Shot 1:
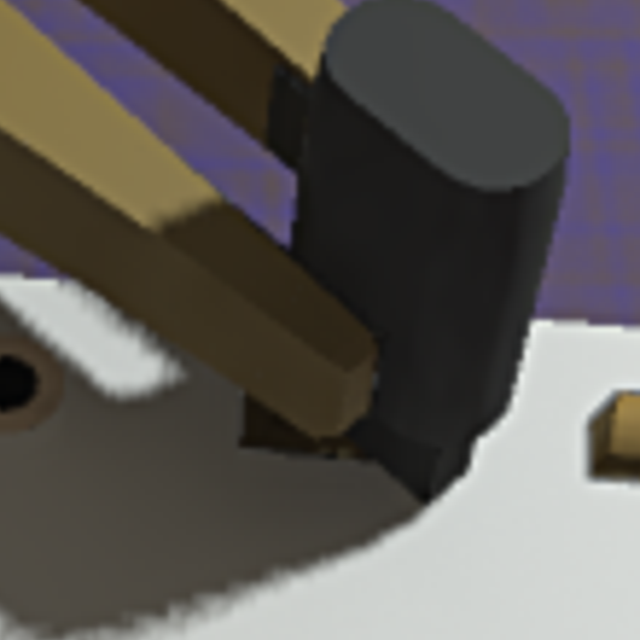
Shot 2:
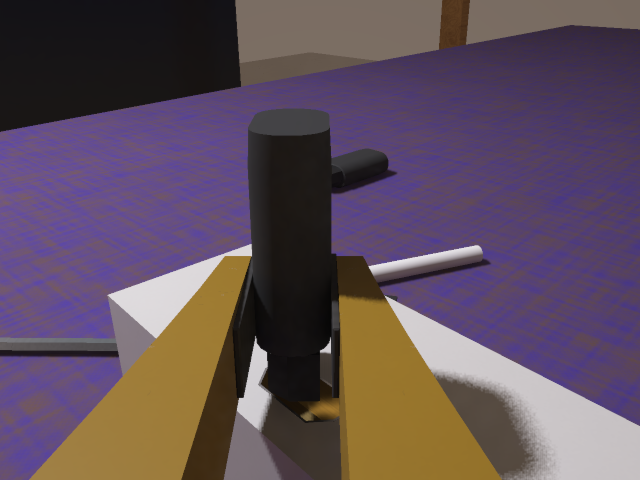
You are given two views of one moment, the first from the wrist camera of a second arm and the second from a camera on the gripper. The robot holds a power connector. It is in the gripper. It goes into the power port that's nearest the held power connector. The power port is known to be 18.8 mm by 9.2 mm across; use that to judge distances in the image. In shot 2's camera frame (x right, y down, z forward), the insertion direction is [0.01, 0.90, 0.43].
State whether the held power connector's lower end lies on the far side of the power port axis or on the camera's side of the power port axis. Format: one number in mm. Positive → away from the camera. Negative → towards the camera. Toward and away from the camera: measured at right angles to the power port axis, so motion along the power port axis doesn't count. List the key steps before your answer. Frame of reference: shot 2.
Shot 2: tip at (295, 370), power port at (302, 390)
Shot 1: tip at (383, 410), power port at (347, 412)
Let g be the gap along the axis, d the offset away from shot 2's camera, and s the offset to the right in shot 2
s ≈ -1.1 mm
In shot 2 it looks 3.7 mm out along the axis: 0.78 g + 0.63 d = 3.7
In shot 1 it looks 0.6 mm out along the axis: 0.57 g - 0.46 d - 0.68 s = 0.6
Solving: g = 2.2 mm, d = 3.1 mm
Final answer: 3.1
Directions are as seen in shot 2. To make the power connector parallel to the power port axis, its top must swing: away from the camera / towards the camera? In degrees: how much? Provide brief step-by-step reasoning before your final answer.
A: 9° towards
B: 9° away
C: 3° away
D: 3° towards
Tip at (295, 370)
30 mm back along its center line: (292, 218)
If it were straight, that would be at (290, 221)
The difference has a component of 3.3 px away from the camera
At about 2.38 px/mm, that's 3.3 / 2.38 = 1.4 mm
Its top leans asin(1.4 / 30) = 3° that way, so its tip points towards the camera
Final answer: D
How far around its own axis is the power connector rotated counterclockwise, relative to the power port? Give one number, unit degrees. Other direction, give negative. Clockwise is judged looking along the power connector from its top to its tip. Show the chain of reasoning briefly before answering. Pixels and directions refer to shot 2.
Across its tip, its midline runs from (271, 370) to (320, 370)
Matched to the power port, that would run from (276, 380) to (314, 361)
So it's rolled about 41° clockwise
Final answer: -41
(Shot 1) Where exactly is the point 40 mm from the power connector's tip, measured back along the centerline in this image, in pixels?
(436, 137)
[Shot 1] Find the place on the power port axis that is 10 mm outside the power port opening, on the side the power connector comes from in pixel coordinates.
(355, 347)
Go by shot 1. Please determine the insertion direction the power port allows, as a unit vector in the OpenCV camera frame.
[0.01, 0.70, 0.72]
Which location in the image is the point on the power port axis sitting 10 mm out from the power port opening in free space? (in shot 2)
(300, 345)
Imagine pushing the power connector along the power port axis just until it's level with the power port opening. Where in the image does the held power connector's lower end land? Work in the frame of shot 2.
(296, 380)
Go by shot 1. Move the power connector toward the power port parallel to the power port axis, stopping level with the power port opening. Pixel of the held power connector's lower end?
(381, 425)
